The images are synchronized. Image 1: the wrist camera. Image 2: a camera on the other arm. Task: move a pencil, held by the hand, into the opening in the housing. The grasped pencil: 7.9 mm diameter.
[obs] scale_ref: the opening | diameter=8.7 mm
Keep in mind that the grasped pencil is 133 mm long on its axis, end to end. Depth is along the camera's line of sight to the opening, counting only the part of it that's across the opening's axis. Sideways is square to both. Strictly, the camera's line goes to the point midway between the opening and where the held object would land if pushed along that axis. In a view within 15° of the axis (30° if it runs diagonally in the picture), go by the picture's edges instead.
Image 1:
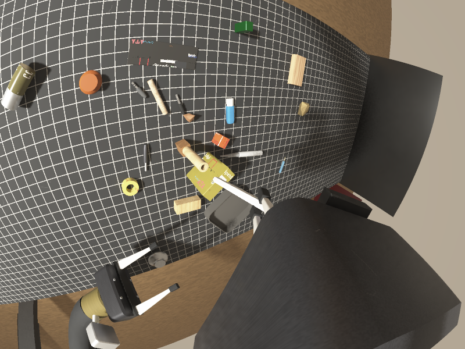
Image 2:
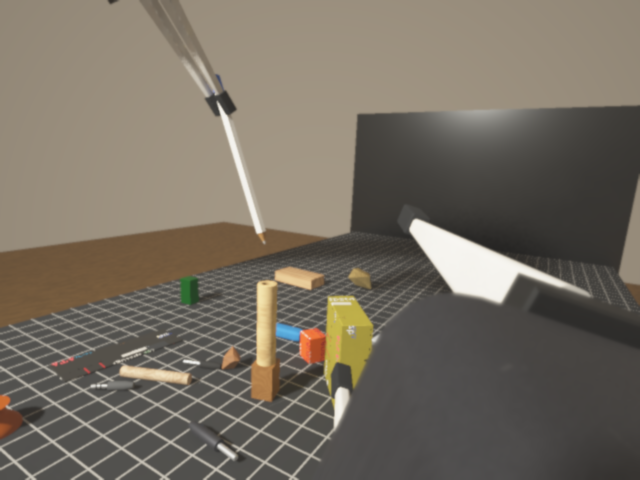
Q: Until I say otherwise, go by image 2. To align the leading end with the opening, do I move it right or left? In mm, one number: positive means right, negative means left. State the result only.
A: 2.7
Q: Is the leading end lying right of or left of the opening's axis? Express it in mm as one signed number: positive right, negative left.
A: -2.7
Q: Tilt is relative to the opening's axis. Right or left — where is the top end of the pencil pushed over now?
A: It is pushed over to the left.
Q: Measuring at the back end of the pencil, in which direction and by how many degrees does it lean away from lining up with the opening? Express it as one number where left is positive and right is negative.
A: +17°
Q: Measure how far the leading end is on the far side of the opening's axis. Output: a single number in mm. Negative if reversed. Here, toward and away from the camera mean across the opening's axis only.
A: -1.6
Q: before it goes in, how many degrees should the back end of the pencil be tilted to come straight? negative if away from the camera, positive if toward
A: +7°
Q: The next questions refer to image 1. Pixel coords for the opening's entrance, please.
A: (203, 167)
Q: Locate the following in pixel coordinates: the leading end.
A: (213, 177)
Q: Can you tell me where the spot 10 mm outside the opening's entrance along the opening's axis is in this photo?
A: (207, 170)
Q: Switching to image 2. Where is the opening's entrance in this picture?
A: (267, 283)
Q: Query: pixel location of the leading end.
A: (264, 243)
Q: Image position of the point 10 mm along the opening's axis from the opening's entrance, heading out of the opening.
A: (267, 271)
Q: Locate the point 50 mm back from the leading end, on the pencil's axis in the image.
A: (246, 182)
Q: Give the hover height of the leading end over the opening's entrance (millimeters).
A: 33.4 mm
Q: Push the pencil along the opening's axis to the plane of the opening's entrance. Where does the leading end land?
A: (264, 283)
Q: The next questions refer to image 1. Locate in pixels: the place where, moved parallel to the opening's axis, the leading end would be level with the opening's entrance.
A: (202, 167)
